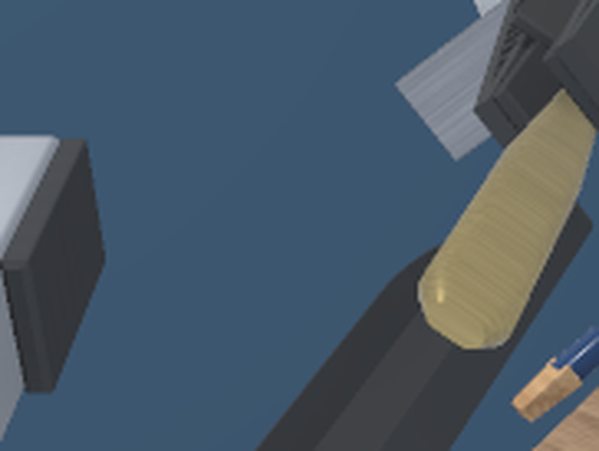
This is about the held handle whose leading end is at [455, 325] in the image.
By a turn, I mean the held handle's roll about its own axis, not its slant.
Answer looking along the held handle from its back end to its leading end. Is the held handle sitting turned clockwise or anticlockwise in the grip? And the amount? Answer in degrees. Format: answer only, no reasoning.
18° clockwise
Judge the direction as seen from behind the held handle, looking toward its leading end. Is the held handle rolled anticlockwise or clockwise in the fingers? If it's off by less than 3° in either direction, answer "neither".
Clockwise
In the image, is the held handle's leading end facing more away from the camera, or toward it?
Toward
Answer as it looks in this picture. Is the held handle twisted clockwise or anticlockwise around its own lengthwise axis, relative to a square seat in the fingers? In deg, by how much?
18° anticlockwise
